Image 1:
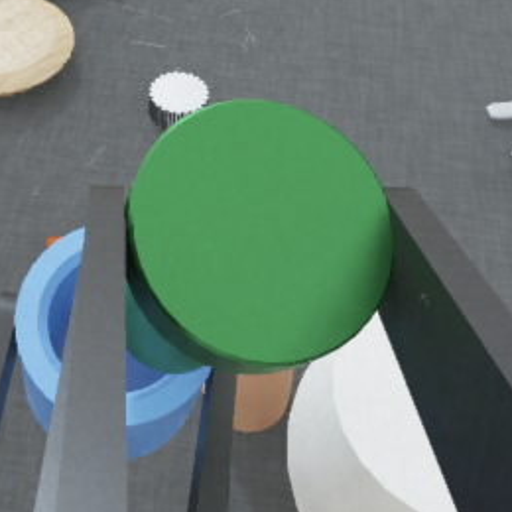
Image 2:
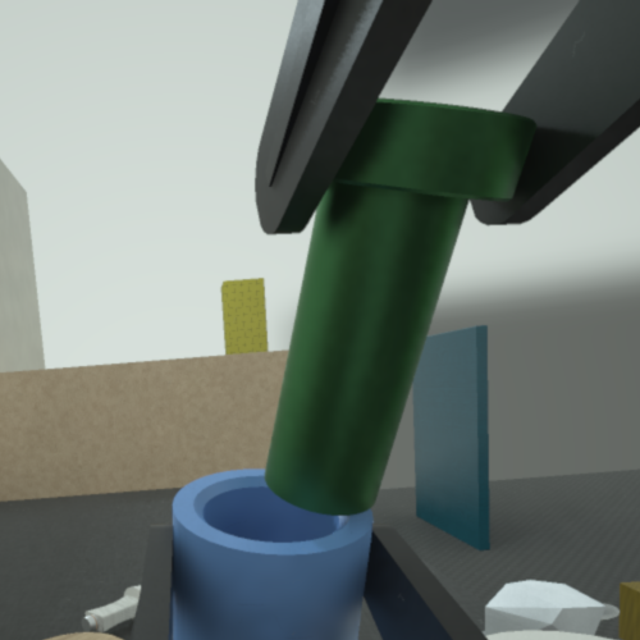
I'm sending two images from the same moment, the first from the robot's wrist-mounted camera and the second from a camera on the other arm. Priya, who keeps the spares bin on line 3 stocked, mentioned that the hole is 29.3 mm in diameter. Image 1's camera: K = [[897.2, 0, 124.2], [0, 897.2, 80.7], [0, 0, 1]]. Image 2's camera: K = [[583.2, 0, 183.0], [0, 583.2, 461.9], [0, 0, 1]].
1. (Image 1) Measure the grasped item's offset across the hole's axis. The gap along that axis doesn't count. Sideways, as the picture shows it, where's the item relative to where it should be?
Too far right

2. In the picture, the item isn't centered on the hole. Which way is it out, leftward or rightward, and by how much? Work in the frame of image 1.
Rightward, 11 mm

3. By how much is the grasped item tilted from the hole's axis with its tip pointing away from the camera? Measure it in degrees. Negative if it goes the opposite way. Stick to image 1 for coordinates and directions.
7.6

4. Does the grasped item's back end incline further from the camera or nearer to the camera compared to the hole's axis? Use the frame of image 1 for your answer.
Nearer

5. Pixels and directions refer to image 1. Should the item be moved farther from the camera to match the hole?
No

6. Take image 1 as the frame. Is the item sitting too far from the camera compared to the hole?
Yes

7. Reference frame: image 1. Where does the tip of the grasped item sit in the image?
[173, 311]

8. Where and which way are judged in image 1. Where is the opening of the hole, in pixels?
[118, 317]

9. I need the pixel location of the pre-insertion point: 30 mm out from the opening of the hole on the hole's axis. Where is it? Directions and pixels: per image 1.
[125, 264]

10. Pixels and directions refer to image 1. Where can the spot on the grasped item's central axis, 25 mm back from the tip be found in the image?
[197, 288]

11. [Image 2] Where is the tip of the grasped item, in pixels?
[319, 484]

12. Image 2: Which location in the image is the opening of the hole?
[270, 505]

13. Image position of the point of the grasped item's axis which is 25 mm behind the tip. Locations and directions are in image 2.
[347, 375]

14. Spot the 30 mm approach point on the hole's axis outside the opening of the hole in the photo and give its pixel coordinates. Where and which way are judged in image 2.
[278, 366]

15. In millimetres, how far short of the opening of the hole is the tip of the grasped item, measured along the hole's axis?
4 mm

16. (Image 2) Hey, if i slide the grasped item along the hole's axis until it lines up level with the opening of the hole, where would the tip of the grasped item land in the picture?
[318, 501]

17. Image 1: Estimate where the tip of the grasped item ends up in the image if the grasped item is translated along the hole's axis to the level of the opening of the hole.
[171, 318]
